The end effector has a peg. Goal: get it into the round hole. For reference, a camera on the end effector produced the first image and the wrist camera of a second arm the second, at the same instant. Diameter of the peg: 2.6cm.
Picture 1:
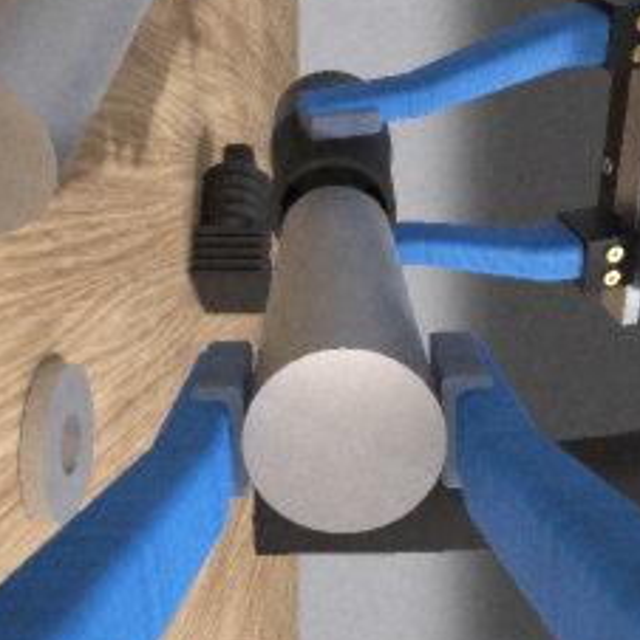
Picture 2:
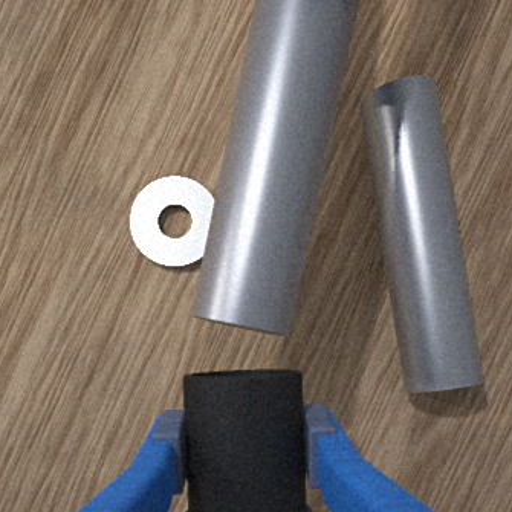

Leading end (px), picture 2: [239, 326]
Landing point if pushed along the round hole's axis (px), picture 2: [241, 373]
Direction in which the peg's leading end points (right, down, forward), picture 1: [-0.03, -0.29, 0.96]
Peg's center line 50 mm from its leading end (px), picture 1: [339, 309]
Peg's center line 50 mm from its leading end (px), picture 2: [279, 135]
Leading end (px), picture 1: [336, 240]
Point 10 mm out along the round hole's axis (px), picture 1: [333, 235]
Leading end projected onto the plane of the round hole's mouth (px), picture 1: [335, 216]
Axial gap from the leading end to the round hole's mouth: 12 mm
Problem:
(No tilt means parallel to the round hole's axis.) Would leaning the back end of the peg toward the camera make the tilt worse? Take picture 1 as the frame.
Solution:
Yes
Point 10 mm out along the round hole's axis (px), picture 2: [240, 334]
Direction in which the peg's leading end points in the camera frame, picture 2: [-0.21, 0.98, 0.04]
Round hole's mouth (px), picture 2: [242, 372]
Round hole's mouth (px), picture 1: [333, 215]
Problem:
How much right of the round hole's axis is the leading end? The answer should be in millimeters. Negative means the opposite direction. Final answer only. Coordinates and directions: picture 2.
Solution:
0
